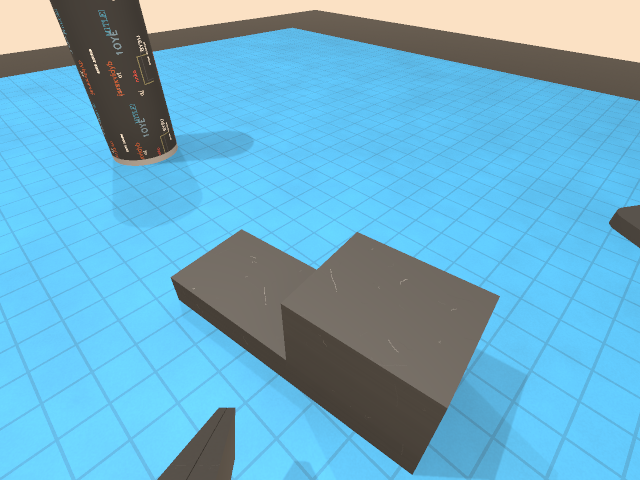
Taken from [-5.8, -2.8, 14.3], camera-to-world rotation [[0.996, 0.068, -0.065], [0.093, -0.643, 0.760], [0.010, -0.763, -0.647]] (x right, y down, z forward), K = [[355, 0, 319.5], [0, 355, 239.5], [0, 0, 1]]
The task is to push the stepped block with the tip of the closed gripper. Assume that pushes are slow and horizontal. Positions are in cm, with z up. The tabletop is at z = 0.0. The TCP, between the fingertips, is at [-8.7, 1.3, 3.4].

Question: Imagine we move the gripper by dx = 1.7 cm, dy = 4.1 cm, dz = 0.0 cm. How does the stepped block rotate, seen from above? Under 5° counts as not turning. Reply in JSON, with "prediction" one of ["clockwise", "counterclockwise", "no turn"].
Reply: {"prediction": "clockwise"}

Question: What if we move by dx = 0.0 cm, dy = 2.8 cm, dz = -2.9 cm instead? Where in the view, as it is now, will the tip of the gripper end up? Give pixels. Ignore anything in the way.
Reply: [259, 388]

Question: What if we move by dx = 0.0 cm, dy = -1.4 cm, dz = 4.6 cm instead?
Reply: [167, 403]
